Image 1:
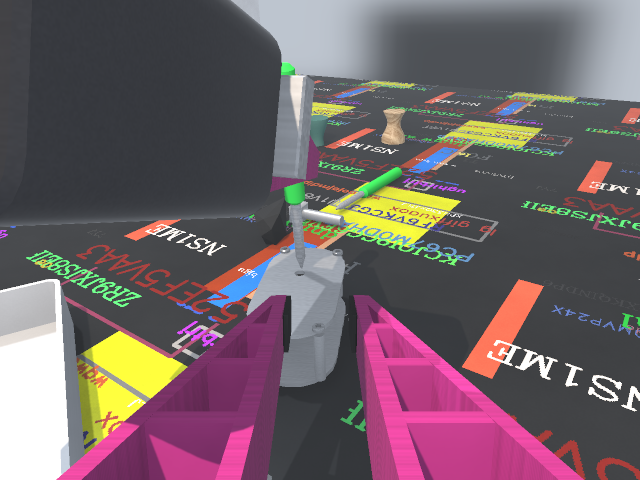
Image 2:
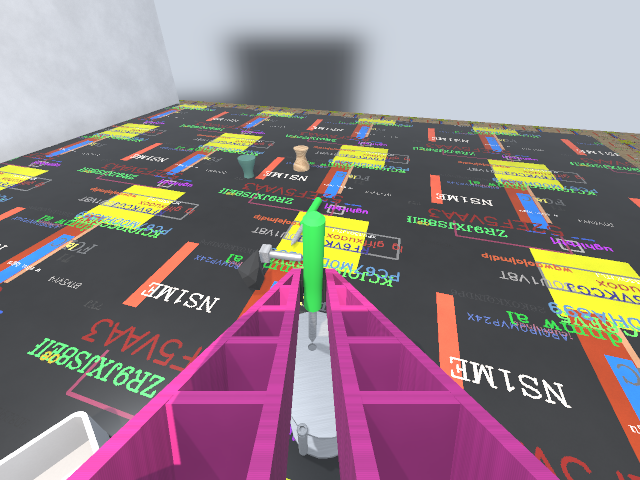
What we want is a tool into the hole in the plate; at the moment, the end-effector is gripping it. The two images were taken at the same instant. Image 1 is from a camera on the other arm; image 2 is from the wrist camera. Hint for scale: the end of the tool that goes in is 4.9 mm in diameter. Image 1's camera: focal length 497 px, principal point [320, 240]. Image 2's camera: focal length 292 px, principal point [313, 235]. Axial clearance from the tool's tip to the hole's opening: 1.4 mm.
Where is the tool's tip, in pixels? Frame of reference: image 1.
[301, 268]
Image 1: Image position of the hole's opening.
[299, 273]
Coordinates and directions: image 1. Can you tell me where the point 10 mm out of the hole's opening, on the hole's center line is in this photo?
[298, 255]
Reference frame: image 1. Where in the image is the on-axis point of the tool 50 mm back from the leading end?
[293, 179]
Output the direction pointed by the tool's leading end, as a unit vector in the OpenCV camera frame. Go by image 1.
[0.06, 0.84, 0.54]
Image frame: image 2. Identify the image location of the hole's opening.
[312, 347]
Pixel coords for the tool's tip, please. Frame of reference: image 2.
[312, 342]
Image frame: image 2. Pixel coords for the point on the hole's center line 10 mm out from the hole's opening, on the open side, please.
[312, 337]
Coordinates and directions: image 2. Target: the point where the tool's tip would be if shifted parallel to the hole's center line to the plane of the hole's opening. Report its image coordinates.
[312, 343]
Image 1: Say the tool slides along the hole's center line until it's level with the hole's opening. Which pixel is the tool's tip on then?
[301, 270]
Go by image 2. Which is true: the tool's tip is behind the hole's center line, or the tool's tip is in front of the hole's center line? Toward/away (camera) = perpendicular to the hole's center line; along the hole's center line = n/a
Behind
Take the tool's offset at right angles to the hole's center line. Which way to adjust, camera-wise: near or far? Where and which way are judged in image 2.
Near.
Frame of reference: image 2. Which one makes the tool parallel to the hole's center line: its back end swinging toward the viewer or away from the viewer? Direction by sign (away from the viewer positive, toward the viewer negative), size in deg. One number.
6
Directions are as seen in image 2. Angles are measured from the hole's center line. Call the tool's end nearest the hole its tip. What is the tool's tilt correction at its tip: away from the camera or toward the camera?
The tip needs 6° toward the camera.
